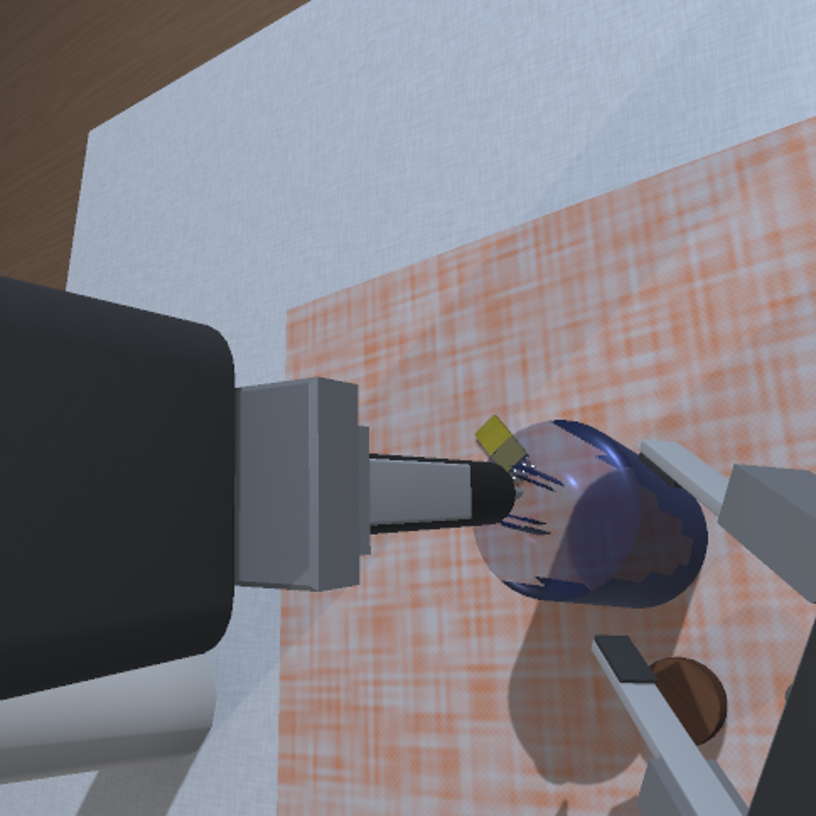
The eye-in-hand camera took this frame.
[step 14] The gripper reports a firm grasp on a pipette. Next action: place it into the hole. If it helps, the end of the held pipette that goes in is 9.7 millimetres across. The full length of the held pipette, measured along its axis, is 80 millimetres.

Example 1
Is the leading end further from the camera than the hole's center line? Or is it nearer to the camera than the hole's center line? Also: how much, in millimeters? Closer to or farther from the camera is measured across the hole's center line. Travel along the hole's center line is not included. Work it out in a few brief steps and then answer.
Leading end at (520, 493), hole at (514, 496)
Gap along the axis ≈ 14.8 mm
Pushed straight in, it lands at (543, 501)
Its miss has a component of 28.9 px nearer to the camera
Scale that way ≈ 3.15 px/mm
Offset = 28.9 / 3.15 = 9.2 mm
Answer: Nearer, 9.2 mm
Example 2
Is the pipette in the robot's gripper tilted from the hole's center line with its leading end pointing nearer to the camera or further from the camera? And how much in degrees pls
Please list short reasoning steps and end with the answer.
Leading end at (520, 493)
20 mm back along its center line: (484, 493)
If it were straight, that would be at (484, 480)
The difference has a component of 4.1 px nearer to the camera
At about 3.55 px/mm, that's 4.1 / 3.55 = 1.2 mm
Its rear end leans asin(1.2 / 20) = 3° that way, so its leading end points further from the camera
Answer: Further, 3°
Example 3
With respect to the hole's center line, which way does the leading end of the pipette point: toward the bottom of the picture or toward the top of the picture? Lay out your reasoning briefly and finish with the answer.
Leading end at (520, 493)
20 mm back along its center line: (484, 493)
If it were straight, that would be at (484, 480)
The difference has a component of 11.8 px toward the bottom of the picture
At about 4.09 px/mm, that's 11.8 / 4.09 = 2.9 mm
Its rear end leans asin(2.9 / 20) = 8° that way, so its leading end points toward the top of the picture
Answer: Up
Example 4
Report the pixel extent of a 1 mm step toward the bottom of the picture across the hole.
3.4
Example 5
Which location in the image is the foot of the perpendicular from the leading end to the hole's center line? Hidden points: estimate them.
(490, 487)
